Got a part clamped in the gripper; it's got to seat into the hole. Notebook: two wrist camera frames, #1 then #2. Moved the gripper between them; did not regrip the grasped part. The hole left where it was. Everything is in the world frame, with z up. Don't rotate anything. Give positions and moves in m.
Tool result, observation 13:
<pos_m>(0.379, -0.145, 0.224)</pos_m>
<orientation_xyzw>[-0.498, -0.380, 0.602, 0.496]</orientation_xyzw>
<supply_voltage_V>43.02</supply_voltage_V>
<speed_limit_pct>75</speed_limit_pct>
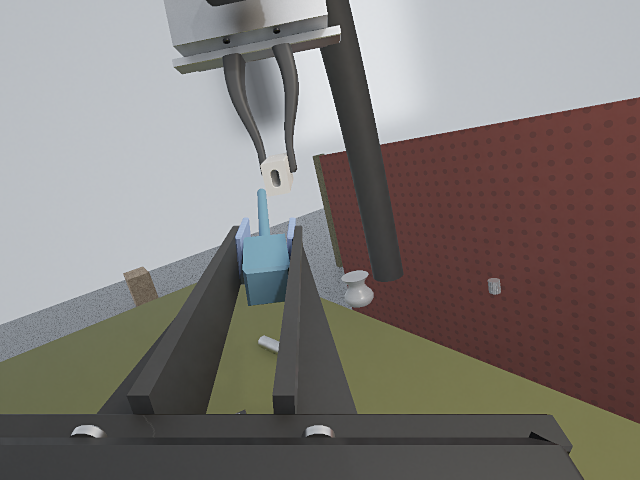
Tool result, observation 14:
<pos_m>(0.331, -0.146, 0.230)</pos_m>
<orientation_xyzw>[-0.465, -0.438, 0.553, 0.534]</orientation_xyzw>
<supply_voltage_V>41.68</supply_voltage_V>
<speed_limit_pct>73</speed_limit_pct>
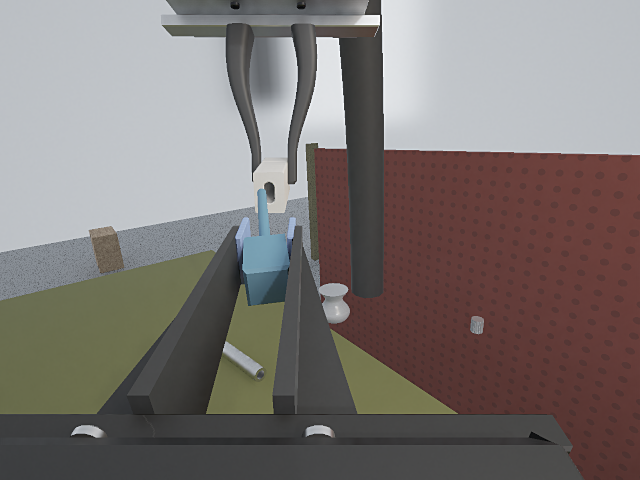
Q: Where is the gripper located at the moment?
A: (0.331, -0.146, 0.230)
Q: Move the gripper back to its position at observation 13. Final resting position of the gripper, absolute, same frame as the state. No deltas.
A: (0.379, -0.145, 0.224)
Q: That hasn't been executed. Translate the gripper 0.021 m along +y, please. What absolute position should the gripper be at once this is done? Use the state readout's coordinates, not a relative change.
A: (0.331, -0.125, 0.230)
